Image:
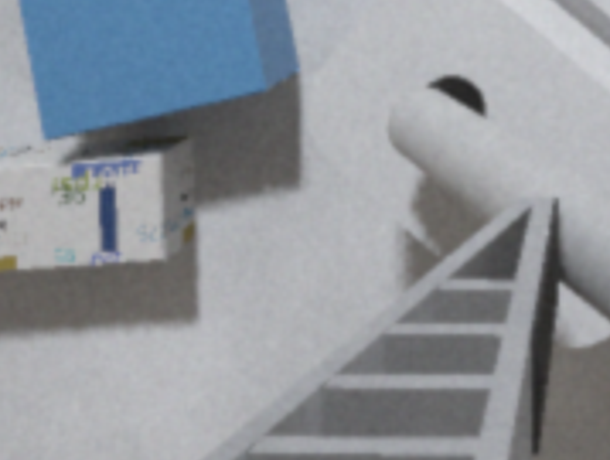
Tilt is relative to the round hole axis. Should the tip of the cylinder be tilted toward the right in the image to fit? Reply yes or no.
yes
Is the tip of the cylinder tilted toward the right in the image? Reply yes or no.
no
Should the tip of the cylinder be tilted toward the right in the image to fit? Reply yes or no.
yes
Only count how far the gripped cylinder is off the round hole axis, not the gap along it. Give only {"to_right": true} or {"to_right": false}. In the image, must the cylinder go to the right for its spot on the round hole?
{"to_right": true}
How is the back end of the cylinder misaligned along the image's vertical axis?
Tilted down
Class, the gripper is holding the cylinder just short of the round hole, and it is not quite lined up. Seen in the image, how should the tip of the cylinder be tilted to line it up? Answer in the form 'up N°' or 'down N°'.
down 3°
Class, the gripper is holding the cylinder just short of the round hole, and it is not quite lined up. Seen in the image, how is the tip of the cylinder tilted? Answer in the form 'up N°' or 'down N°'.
up 3°
